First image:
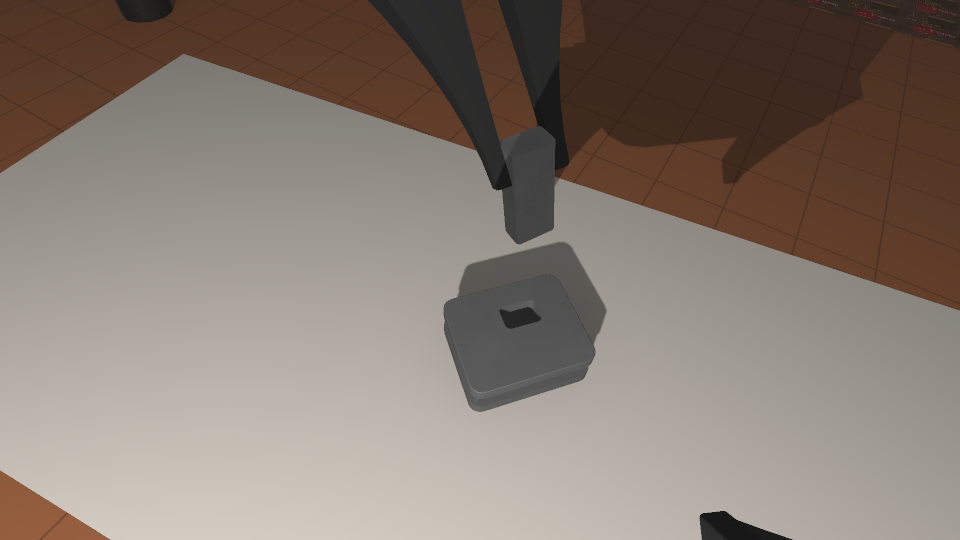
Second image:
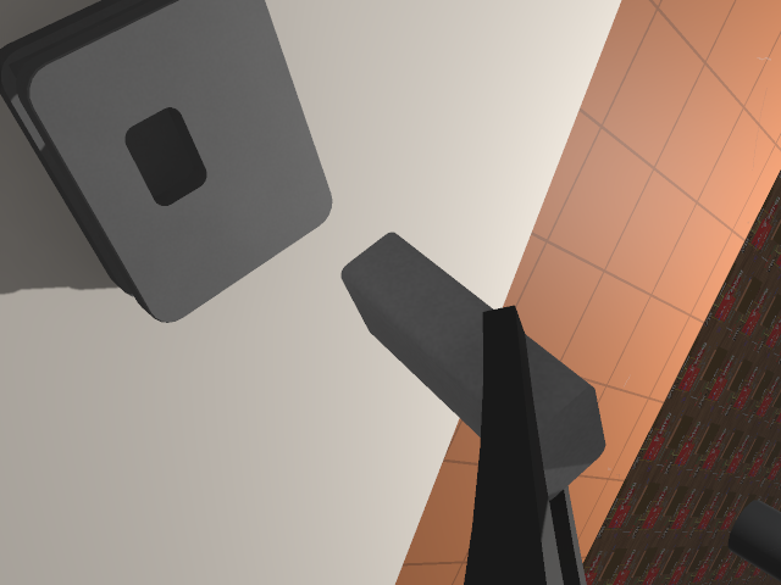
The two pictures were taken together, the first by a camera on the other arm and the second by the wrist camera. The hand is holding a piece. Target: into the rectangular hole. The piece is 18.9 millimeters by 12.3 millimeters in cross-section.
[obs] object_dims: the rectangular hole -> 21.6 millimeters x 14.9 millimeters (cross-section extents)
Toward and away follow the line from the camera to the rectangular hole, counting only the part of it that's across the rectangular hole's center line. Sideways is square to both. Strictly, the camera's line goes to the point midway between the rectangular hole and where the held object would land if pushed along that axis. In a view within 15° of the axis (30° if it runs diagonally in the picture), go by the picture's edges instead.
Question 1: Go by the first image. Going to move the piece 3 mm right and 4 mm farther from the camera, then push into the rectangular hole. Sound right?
No. Tilt the piece's rear end 8° right and 2° closer to the camera, pivoting on its tip. Twist it 9° clockwise, as seen from its rear end. Then make that move, and slide it straight in.
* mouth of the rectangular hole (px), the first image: [520, 314]
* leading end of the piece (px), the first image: [529, 228]
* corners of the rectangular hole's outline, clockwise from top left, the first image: [497, 308], [533, 298], [543, 320], [507, 330]
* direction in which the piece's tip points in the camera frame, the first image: [0.10, 0.65, 0.76]
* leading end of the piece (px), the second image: [383, 284]
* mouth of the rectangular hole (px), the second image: [167, 157]
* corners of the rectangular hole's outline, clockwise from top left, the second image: [119, 133], [175, 102], [211, 180], [159, 211]
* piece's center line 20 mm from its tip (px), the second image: [454, 346]
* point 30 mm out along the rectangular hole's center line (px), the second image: [230, 193]
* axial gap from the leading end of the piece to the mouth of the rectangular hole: 77 mm
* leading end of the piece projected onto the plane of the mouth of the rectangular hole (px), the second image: [183, 171]
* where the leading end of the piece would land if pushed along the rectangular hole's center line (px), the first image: [513, 319]
